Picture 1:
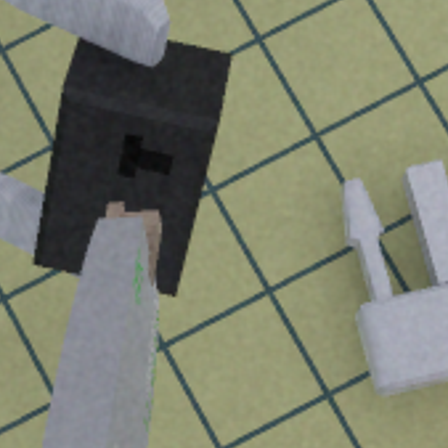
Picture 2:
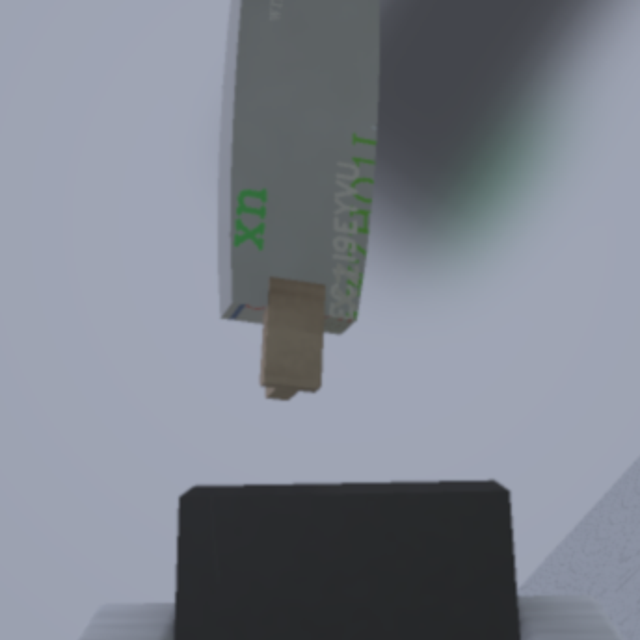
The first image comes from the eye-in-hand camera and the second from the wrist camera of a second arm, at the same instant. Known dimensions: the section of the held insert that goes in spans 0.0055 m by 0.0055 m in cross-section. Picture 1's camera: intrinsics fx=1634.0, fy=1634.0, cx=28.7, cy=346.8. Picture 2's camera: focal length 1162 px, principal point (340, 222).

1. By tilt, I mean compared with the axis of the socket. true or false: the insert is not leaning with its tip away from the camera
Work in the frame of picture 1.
true
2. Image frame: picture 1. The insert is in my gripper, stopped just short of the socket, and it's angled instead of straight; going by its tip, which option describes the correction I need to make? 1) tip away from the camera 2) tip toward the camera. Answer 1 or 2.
1
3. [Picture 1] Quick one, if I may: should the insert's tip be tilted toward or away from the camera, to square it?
Away
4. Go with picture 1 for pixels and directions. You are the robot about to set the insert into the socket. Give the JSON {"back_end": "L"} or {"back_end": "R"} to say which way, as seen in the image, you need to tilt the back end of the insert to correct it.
{"back_end": "L"}
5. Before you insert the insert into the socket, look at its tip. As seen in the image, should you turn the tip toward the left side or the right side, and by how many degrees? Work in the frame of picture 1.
The right side, 3 degrees
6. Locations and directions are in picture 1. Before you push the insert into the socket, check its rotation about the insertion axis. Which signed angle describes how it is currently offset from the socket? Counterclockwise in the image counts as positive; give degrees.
+19°
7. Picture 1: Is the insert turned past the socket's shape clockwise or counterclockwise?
counterclockwise
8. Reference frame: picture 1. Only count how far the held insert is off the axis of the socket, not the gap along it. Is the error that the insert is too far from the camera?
Yes
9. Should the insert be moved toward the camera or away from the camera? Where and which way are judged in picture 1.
toward the camera
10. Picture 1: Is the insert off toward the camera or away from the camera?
away from the camera
